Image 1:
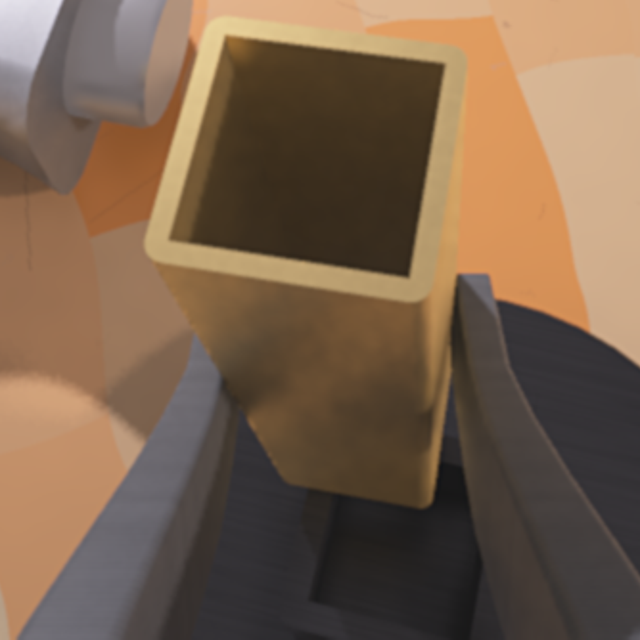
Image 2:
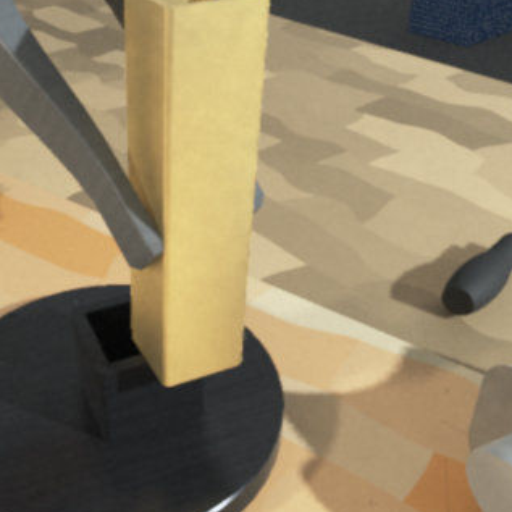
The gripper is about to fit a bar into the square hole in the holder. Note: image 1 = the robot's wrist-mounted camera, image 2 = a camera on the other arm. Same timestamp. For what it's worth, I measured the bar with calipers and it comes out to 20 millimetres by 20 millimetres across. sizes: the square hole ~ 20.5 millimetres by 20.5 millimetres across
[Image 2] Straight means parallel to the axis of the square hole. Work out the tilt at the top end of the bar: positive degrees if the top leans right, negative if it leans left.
+2°

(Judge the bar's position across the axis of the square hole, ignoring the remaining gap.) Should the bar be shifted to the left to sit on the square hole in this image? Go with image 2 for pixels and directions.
Yes

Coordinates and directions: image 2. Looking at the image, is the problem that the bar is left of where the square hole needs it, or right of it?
It's right of it.

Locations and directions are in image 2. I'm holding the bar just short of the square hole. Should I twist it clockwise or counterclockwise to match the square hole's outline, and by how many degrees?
Clockwise, 3 degrees.

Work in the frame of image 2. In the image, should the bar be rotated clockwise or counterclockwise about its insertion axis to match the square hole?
clockwise

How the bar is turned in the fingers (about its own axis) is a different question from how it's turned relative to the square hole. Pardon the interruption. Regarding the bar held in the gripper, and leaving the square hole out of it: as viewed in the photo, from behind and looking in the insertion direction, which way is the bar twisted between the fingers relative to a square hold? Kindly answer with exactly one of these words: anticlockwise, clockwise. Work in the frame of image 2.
clockwise

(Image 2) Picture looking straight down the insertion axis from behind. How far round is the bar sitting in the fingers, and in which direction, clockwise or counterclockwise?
11° clockwise

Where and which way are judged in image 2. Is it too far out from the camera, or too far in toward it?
Too far in toward the camera, 9.7 mm.

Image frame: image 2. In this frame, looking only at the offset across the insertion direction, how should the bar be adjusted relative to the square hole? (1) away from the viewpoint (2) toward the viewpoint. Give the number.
1
